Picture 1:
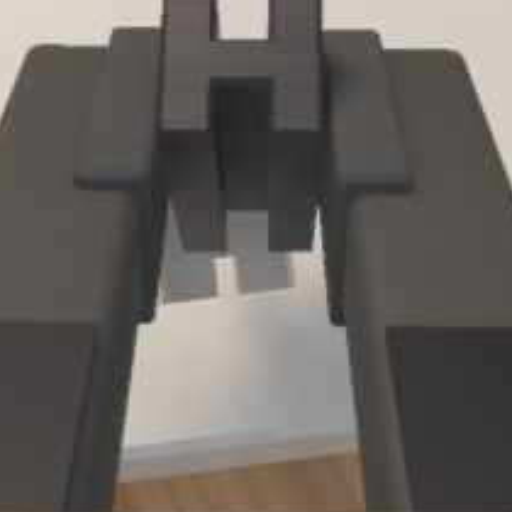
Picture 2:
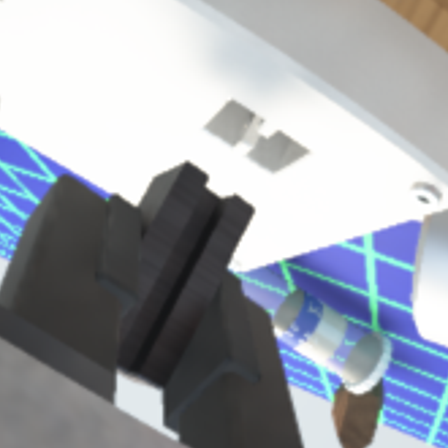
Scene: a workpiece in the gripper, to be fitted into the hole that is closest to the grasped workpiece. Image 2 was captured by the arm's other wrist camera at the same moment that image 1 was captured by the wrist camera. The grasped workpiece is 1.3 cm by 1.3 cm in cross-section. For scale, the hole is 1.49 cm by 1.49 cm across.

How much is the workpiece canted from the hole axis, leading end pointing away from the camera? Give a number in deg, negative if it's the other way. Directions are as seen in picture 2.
0
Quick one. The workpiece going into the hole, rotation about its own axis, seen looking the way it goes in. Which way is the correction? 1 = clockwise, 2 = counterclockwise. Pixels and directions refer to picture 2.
2
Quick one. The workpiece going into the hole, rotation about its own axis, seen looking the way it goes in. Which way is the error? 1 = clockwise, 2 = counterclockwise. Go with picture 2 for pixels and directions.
1
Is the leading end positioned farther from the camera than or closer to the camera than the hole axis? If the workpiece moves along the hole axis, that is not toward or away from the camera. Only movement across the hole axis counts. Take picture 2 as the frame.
Closer
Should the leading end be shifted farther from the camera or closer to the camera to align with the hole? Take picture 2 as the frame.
Farther
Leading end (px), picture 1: (248, 193)
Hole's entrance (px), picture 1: (221, 231)
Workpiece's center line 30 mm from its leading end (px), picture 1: (241, 60)
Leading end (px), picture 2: (204, 189)
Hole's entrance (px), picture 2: (254, 140)
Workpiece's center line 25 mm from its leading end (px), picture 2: (127, 334)
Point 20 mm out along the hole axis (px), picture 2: (198, 247)
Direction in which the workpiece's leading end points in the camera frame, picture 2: [0.46, -0.87, 0.19]
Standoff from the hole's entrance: 11.6 mm
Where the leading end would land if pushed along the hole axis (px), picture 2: (237, 129)
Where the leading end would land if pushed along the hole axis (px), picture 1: (250, 229)
